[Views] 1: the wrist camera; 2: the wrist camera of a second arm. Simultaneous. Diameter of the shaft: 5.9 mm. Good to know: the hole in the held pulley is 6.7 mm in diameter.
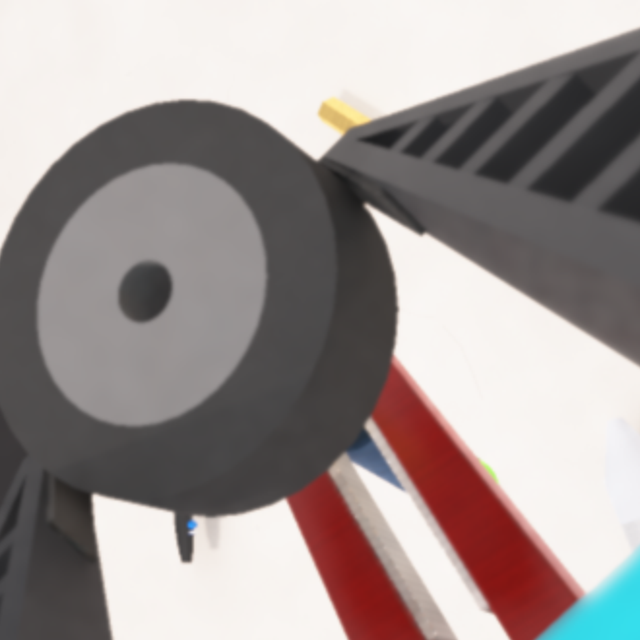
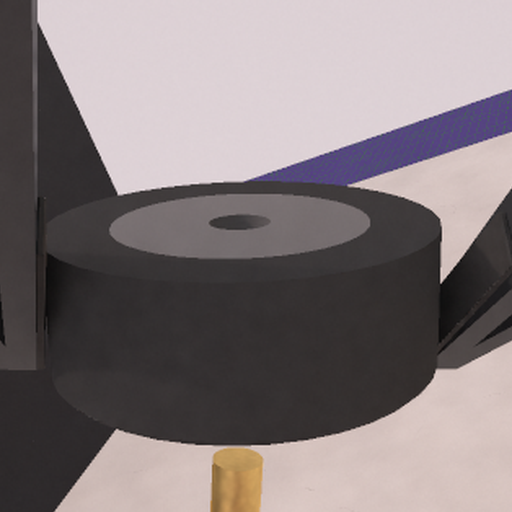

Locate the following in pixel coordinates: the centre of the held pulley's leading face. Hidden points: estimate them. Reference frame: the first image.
(221, 327)

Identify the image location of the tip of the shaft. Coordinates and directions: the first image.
(264, 357)

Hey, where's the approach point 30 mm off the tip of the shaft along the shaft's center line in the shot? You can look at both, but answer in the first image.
(144, 277)

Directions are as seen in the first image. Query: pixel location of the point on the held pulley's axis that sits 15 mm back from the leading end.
(150, 293)

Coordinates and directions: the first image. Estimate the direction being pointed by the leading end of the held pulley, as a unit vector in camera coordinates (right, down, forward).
[0.58, 0.28, 0.76]

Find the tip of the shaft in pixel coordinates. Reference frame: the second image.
(237, 458)

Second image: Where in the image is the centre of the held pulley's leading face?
(244, 360)

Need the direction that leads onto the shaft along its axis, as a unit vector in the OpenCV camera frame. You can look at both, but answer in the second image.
[-0.05, 0.96, 0.28]

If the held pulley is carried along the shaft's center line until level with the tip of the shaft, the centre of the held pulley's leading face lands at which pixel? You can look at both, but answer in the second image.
(238, 458)

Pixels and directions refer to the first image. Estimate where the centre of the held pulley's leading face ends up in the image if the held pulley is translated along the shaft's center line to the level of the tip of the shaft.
(265, 356)

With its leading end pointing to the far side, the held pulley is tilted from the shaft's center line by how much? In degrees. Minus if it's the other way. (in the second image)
1

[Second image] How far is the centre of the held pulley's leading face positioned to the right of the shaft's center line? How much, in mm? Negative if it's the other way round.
0.1

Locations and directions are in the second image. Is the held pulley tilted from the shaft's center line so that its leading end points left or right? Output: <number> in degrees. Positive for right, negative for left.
5
